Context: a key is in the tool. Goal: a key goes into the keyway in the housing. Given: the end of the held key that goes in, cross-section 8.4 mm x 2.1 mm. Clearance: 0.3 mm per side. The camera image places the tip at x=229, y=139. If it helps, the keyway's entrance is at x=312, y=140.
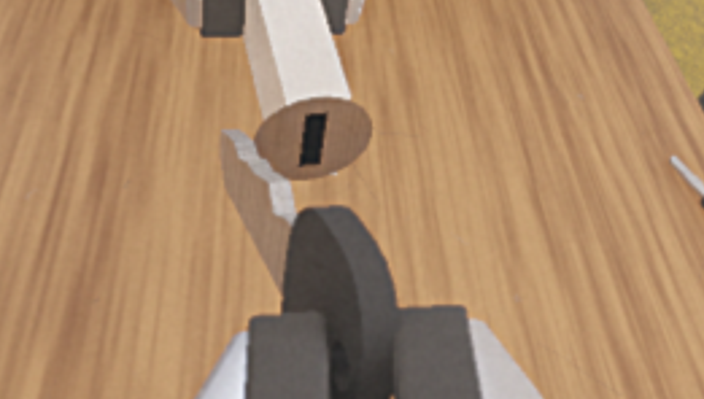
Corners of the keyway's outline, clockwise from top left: x=304, y=113, x=328, y=112, x=320, y=164, x=298, y=166
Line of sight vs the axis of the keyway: 49.6 deg
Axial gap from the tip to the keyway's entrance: 1 mm
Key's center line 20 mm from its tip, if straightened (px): x=260, y=286
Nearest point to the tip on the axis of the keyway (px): x=314, y=143
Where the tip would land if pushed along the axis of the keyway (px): x=228, y=135
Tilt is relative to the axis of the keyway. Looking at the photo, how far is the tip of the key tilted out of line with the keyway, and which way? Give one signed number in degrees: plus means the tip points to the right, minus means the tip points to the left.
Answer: -10.0°
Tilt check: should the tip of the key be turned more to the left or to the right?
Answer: right
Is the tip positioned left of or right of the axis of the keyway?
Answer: Left
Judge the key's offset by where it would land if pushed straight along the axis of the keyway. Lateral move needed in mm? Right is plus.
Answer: 9 mm
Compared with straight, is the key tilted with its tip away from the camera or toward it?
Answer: It's tilted with its tip away from the camera.
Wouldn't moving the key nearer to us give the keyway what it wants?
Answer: No
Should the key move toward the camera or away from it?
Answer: away
